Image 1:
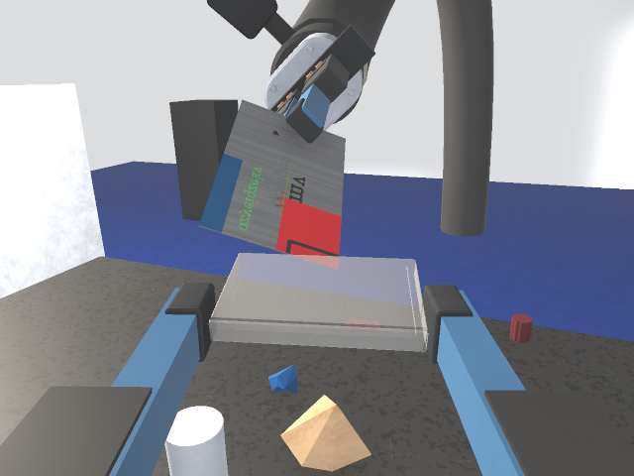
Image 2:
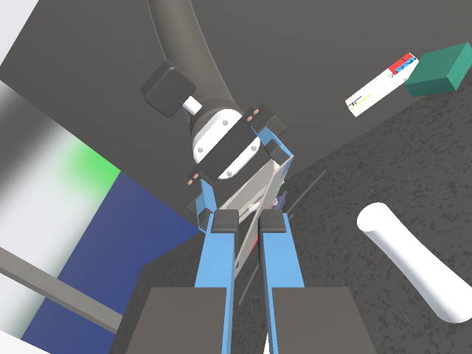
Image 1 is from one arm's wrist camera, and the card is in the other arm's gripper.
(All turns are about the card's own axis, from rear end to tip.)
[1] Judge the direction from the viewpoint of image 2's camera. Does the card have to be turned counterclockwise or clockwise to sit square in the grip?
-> Counterclockwise
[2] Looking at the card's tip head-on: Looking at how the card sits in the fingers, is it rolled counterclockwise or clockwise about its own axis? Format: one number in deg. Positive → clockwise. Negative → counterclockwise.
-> -23
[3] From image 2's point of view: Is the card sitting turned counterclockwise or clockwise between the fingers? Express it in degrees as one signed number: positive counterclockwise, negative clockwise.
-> -23
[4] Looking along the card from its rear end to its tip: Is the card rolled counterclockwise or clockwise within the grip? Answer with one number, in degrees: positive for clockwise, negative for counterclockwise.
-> 23
